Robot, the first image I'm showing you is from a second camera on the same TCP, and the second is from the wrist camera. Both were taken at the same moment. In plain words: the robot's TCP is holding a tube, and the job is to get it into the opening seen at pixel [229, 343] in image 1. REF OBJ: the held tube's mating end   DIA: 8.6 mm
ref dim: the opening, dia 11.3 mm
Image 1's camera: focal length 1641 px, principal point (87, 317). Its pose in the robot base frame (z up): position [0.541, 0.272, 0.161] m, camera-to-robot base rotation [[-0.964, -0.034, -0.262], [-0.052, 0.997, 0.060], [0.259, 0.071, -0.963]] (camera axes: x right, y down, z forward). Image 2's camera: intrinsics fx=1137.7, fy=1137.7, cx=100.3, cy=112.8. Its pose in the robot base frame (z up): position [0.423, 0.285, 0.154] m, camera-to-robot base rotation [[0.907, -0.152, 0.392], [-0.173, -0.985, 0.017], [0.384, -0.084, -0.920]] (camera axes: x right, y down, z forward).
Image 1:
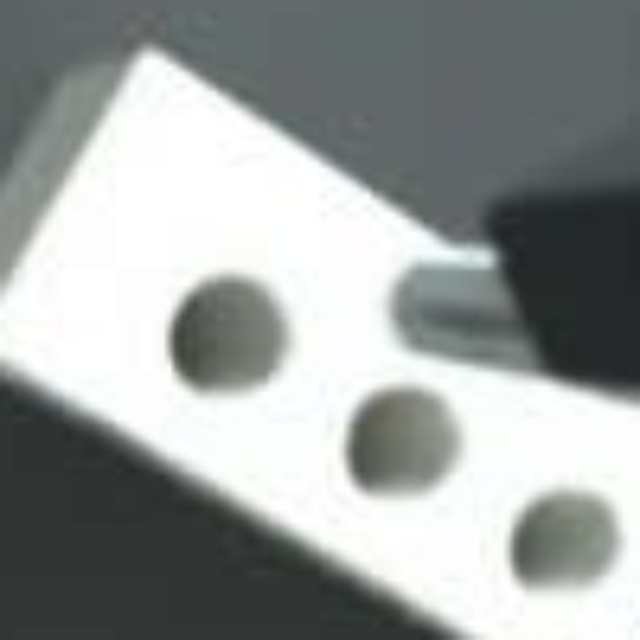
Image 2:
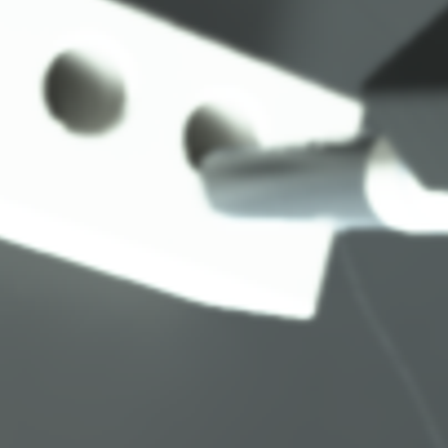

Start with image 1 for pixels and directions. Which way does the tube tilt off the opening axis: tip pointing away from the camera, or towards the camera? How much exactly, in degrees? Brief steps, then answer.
Tip at (422, 303)
10 mm back along its center line: (479, 311)
If it were straight, that would be at (485, 311)
The difference has a component of 6.4 px towards the camera
At about 12.51 px/mm, that's 6.4 / 12.51 = 0.5 mm
Its back end leans asin(0.5 / 10) = 3° that way, so its tip points away from the camera
Answer: 3° away
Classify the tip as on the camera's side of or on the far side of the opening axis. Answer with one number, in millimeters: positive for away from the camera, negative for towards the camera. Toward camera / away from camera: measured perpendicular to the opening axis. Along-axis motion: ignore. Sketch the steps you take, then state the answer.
Image 1: tip at (422, 303), opening at (229, 343)
Image 2: tip at (225, 188), opening at (224, 138)
Let g be the gap along the axis, d the offset away from image 1's camera, and s the offset downward in image 1
s ≈ -6.2 mm
In image 1 it looks 13.8 mm out along the axis: 0.35 g + 0.93 d + 0.06 s = 13.8
In image 2 it looks -0.7 mm out along the axis: 0.49 g - 0.87 d + 0.08 s = -0.7
Solving: g = 16.0 mm, d = 9.2 mm
Answer: 9.2
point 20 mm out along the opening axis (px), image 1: (321, 366)
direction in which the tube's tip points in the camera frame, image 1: [-0.21, -0.07, 0.98]
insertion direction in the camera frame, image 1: [-0.26, -0.07, 0.96]
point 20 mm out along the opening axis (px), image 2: (313, 127)
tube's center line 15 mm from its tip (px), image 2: (307, 182)
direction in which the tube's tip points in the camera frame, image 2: [-0.43, 0.09, 0.90]
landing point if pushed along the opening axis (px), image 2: (161, 191)
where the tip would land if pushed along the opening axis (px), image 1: (339, 291)
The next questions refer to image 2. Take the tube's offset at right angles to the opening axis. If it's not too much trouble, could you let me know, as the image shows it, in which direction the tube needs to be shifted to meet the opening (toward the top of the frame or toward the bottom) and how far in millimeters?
Toward the top of the frame, 5.7 mm
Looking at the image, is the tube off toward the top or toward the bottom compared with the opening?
It's off toward the bottom of the image.
